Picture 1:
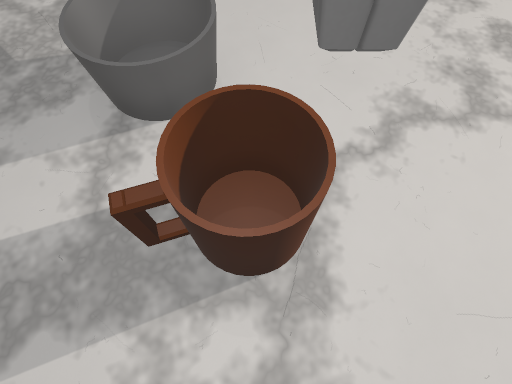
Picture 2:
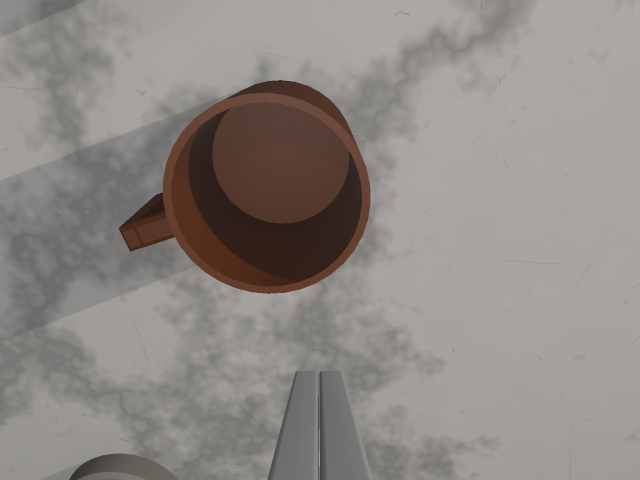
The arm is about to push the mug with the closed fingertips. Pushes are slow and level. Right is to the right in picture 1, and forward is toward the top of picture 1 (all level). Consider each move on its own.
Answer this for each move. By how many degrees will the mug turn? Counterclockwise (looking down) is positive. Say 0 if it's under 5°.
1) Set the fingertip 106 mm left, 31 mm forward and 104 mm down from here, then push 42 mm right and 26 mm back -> 24
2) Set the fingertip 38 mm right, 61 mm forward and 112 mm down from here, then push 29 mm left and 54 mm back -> -36
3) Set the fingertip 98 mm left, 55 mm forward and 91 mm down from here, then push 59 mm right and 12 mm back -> -7
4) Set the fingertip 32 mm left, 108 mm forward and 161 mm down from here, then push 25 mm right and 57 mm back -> -19
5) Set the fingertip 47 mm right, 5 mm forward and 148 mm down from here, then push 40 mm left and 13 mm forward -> 0
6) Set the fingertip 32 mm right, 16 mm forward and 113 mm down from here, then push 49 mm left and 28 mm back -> -37
